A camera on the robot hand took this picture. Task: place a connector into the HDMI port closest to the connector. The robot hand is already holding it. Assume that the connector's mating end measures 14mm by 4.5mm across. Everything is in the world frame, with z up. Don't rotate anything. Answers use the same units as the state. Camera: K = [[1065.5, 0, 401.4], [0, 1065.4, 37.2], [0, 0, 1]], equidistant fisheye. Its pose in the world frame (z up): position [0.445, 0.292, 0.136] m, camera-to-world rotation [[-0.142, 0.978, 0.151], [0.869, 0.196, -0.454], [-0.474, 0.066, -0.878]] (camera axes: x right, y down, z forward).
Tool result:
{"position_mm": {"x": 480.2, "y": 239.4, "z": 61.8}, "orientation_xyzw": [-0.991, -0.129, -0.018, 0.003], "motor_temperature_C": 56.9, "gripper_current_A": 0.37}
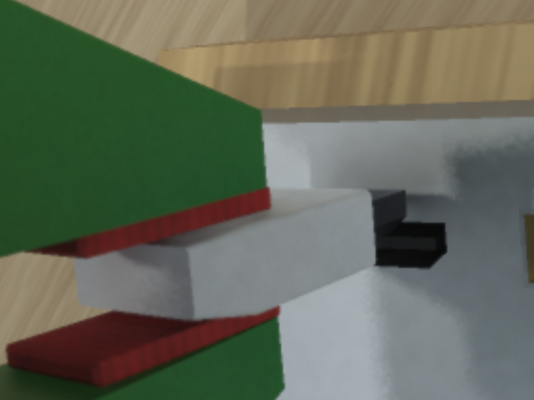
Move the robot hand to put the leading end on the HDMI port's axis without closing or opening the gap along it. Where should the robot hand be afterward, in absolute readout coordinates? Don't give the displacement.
{"x": 484.1, "y": 242.5, "z": 61.8}

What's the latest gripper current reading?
0.37 A
